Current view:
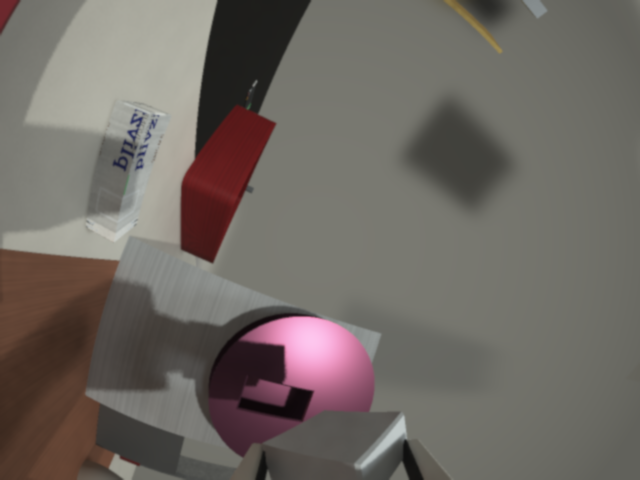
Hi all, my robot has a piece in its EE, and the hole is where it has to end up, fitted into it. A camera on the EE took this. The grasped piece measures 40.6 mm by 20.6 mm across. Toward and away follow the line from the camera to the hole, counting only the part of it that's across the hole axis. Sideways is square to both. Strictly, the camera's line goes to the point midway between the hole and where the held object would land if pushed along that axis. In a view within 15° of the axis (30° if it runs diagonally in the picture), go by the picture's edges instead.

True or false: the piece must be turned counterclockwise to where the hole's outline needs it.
False
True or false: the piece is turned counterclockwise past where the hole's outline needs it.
True
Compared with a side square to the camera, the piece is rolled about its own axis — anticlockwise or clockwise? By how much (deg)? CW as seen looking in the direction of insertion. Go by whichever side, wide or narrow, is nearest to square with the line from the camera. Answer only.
Anticlockwise, 34°
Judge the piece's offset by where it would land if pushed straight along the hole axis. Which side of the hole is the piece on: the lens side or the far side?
the lens side
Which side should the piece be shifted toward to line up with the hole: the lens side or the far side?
the far side
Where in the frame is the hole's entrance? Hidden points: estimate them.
(276, 400)
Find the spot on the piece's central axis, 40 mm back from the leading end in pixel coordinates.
(386, 457)
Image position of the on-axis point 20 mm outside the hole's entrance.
(285, 415)
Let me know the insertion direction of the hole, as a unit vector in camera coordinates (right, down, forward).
[-0.39, 0.14, 0.91]
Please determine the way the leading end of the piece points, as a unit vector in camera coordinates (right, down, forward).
[-0.80, 0.30, 0.52]
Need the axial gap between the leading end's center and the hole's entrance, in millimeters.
52 mm
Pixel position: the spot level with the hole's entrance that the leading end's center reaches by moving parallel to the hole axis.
(271, 399)
